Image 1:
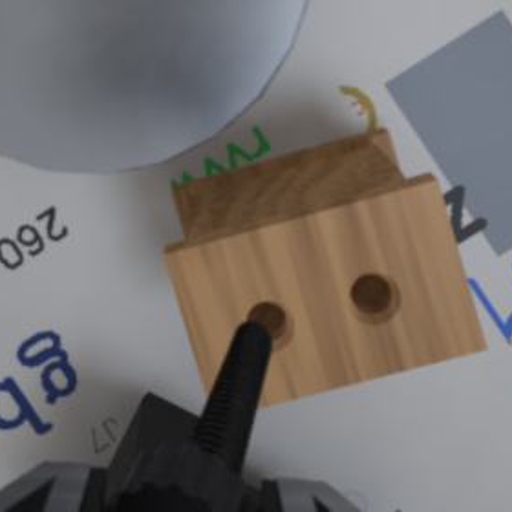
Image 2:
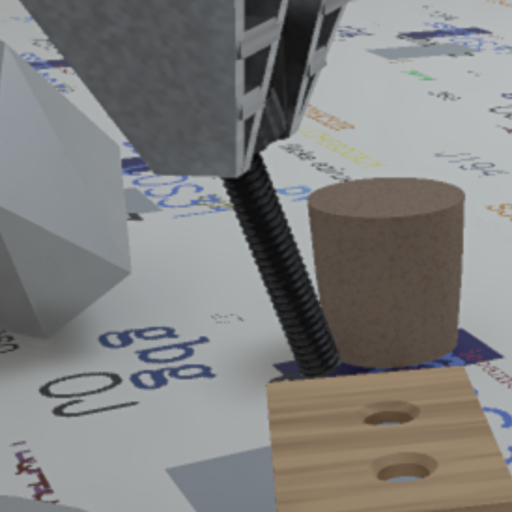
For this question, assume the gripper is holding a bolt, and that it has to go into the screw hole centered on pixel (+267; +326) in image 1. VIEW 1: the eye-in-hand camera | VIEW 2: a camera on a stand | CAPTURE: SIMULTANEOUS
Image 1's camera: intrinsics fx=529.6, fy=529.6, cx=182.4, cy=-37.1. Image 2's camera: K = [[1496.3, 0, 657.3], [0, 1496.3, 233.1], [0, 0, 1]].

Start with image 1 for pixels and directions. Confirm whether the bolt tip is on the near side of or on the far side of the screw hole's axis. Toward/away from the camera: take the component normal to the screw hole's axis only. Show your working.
Image 1: tip at [253, 341], screw hole at [267, 326]
Image 2: tip at [321, 366], screw hole at [403, 466]
Let g be the gap along the axis, d the offset away from image 1's camera, and s the offset to the right in image 1
s ≈ -2.6 mm
In image 1 it looks 1.6 mm out along the axis: 0.59 g + 0.8 d + 0.02 s = 1.6
In image 2 it looks 14.2 mm out along the axis: 0.91 g - 0.02 d + 0.42 s = 14.2
Solving: g = 16.6 mm, d = -10.2 mm
Answer: Near side
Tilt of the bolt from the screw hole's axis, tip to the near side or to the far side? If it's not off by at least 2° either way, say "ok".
Far side
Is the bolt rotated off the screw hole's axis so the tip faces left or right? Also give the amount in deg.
Right, 12°
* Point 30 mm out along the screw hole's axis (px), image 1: [296, 497]
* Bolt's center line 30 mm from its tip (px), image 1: [203, 490]
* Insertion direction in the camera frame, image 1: [0.04, -0.03, 1.00]
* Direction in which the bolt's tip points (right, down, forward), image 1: [0.29, 0.19, 0.94]
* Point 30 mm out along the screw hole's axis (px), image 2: [395, 265]
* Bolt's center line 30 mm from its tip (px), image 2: [245, 177]
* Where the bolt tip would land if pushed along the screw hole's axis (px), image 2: [327, 478]
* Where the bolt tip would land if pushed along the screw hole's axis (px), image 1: [244, 272]
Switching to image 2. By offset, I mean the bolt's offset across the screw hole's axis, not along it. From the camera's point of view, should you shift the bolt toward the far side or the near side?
The far side
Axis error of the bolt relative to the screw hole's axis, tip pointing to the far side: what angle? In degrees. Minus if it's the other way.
+12
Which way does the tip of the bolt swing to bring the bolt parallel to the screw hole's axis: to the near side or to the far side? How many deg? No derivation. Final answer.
Near side, 12°
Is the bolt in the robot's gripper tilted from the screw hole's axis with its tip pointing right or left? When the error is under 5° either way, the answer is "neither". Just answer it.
Right
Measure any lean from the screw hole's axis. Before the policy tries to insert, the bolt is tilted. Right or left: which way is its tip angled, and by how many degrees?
Right, 15 degrees
